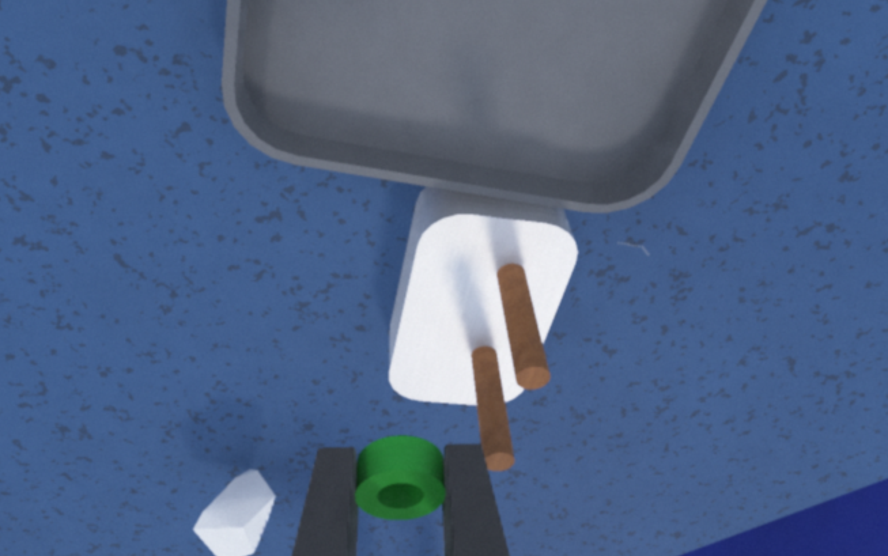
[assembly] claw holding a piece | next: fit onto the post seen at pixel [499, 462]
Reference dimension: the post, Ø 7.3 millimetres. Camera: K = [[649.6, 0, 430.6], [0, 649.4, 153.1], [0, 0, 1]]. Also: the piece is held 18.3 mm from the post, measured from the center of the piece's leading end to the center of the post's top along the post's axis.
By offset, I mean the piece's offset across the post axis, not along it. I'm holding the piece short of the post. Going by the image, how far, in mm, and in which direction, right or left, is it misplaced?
19.8 mm, left

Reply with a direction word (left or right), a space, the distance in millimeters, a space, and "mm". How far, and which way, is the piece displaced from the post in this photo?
left 19.8 mm

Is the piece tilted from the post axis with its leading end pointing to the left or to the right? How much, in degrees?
0°

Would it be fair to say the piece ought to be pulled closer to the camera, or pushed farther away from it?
pushed

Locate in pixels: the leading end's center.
(400, 460)

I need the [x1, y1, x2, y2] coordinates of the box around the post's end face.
[483, 452, 514, 471]

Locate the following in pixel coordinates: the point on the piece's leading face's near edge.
(396, 434)

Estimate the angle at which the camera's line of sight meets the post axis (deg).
59

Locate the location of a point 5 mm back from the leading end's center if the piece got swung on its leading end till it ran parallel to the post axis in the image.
(400, 487)

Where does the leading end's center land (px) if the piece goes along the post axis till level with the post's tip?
(399, 375)
